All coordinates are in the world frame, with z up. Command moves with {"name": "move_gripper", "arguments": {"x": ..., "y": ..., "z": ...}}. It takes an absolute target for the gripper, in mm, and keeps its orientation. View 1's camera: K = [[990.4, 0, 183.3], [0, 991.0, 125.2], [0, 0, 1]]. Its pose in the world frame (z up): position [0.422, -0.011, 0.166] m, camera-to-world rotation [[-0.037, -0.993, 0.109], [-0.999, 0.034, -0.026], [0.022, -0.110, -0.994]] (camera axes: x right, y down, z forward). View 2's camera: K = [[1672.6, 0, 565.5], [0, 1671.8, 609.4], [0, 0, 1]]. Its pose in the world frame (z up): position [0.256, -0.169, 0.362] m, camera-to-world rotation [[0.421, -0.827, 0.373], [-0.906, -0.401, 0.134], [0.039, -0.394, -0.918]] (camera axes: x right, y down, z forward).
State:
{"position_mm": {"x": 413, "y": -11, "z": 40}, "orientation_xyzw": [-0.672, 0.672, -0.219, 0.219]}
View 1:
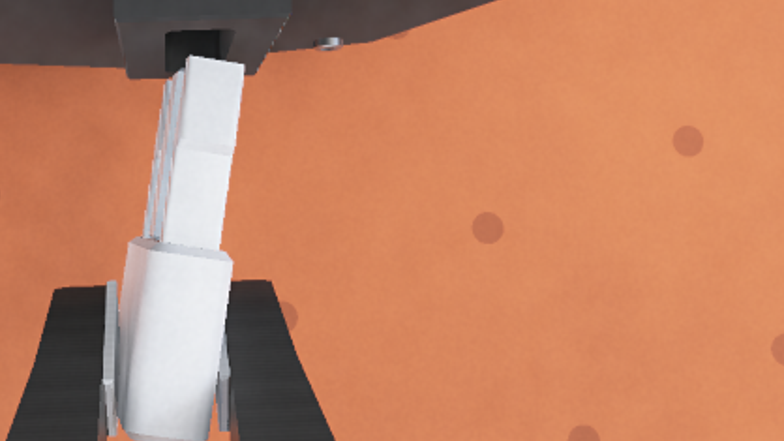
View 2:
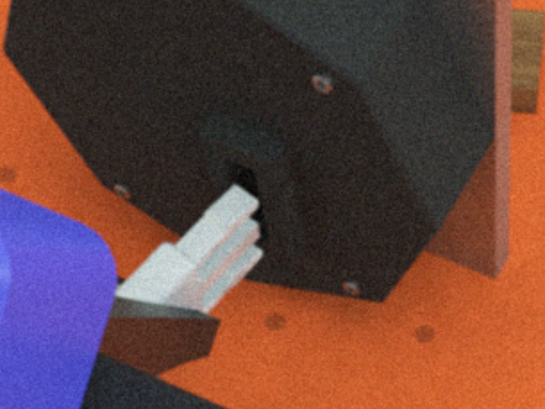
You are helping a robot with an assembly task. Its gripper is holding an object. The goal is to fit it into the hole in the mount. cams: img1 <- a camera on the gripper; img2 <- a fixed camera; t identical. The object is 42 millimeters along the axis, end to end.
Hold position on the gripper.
{"name": "move_gripper", "arguments": {"x": 413, "y": -11, "z": 40}}
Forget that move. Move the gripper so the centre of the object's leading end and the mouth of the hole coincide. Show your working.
Now at {"x": 413, "y": -11, "z": 40}
Move by {"x": 2, "y": 1, "z": 4}
x: 413 + 2 = 415
y: -11 + 1 = -10
z: 40 + 4 = 44
Answer: {"name": "move_gripper", "arguments": {"x": 415, "y": -10, "z": 44}}
